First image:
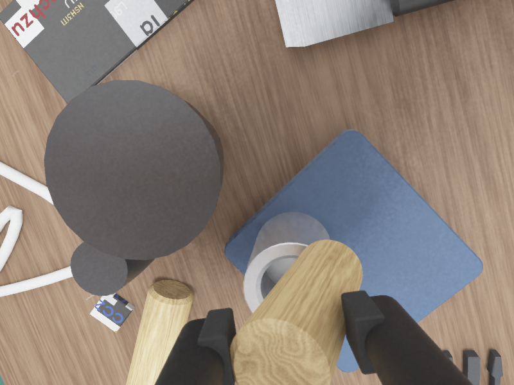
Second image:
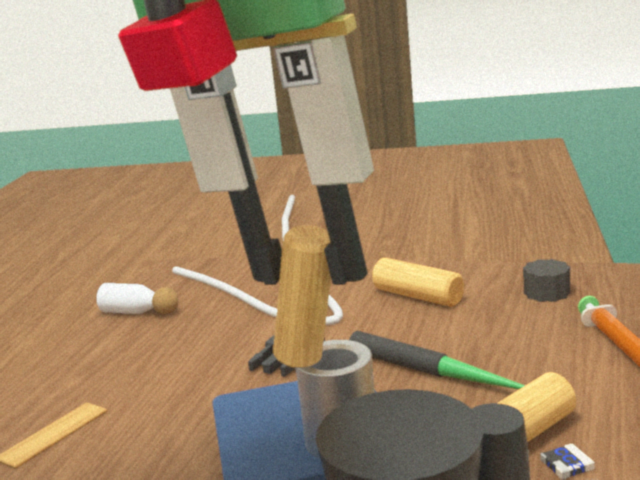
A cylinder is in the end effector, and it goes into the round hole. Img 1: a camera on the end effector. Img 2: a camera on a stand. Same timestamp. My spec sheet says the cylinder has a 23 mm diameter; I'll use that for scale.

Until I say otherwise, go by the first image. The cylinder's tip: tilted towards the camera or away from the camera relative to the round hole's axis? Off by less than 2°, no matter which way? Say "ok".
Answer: away
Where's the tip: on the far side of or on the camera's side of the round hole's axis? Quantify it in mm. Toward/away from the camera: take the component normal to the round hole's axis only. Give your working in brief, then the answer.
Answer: The first image: tip at (330, 269), round hole at (291, 289)
The second image: tip at (297, 355), round hole at (332, 356)
Let g be the gap along the axis, d the offset away from the first image's camera, and s the offset to the right in the first image
s ≈ 14.4 mm
In the first image it looks -7.8 mm out along the axis: 0.42 g + 0.9 d - 0.1 s = -7.8
In the second image it looks 2.4 mm out along the axis: 0.89 g + 0.39 d + 0.23 s = 2.4
Solving: g = 2.6 mm, d = -8.3 mm
Final answer: 8.3 mm to the camera's side
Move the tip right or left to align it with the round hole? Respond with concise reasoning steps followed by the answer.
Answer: Tip at (330, 269), round hole at (291, 289)
Gap along the axis ≈ 2.5 mm
Pushed straight in, it lands at (329, 266)
Its miss has a component of 39.7 px right
Scale that way ≈ 2.75 px/mm
Offset = 39.7 / 2.75 = 14.4 mm
Final answer: left
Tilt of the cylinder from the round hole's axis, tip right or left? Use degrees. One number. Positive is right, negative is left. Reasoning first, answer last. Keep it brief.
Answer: Tip at (330, 269)
50 mm back along its center line: (293, 339)
If it were straight, that would be at (346, 349)
The difference has a component of 52.4 px left
At about 4.18 px/mm, that's 52.4 / 4.18 = 12.5 mm
Its back end leans asin(12.5 / 50) = 14° that way, so its tip points right
Final answer: 14
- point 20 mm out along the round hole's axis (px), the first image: (290, 316)
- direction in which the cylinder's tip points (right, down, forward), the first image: [0.35, -0.17, 0.92]
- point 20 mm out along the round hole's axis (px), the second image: (328, 318)
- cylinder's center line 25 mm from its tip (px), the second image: (302, 311)
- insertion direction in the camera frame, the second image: [0.10, 0.94, 0.33]
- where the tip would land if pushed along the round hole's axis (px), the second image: (297, 360)
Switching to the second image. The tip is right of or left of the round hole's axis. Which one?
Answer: left
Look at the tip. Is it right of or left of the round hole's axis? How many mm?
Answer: 16.6 mm left
